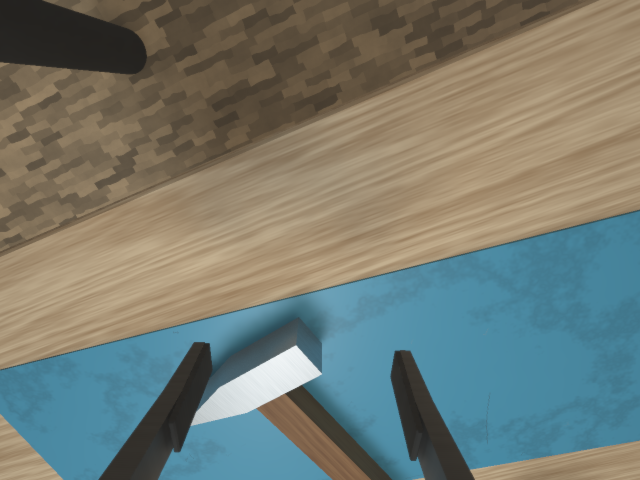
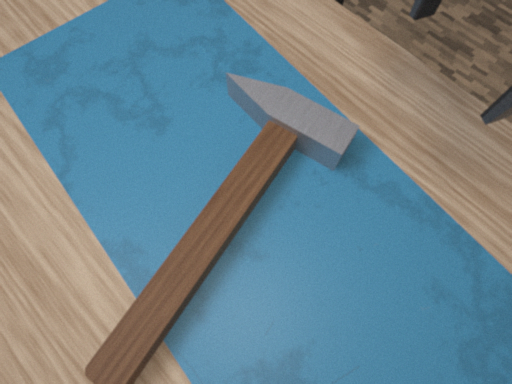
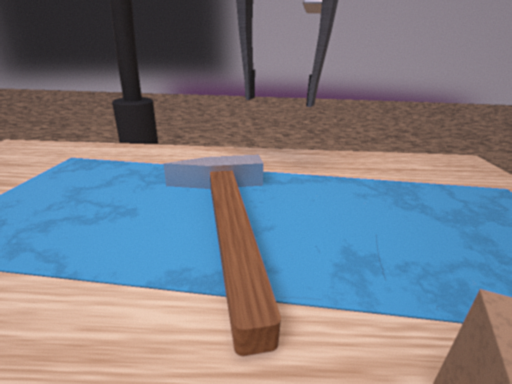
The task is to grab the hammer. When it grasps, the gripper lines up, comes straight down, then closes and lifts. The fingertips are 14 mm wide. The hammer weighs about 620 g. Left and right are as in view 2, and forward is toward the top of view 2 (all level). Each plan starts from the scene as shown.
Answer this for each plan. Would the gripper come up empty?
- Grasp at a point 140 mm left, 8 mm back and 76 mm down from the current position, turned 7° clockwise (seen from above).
Yes.
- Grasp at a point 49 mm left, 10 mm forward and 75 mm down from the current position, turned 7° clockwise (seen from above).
Yes.
